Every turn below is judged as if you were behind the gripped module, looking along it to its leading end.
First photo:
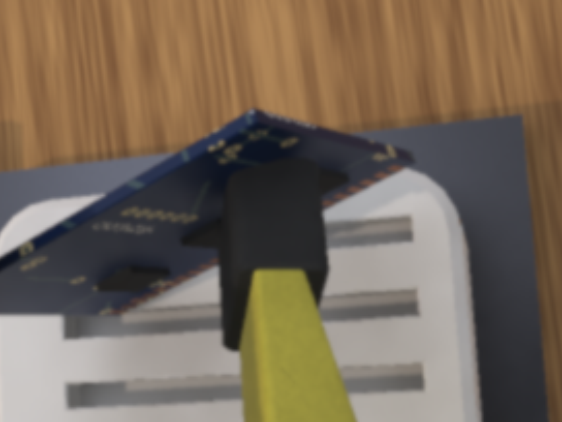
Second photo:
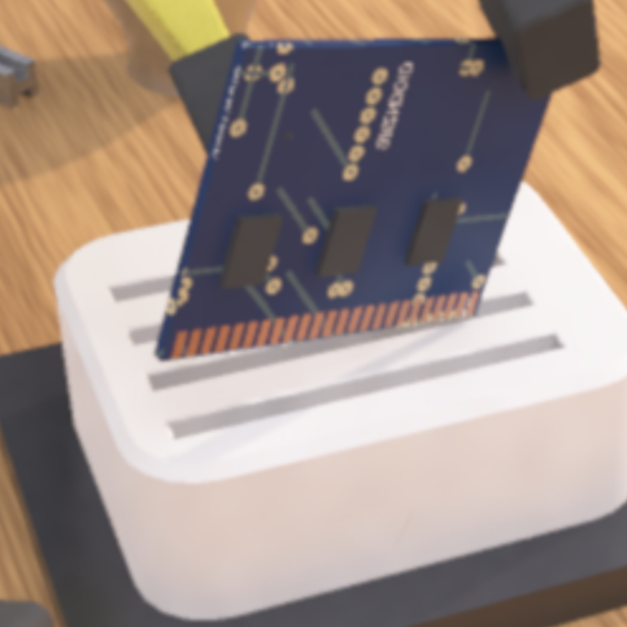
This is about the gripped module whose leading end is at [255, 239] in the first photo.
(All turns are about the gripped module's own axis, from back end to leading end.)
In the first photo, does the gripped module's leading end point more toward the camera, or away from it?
Away

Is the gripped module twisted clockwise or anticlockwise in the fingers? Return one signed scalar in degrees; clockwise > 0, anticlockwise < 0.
-23

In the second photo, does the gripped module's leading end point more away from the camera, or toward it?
Away

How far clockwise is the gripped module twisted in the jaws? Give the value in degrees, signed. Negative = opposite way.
-23
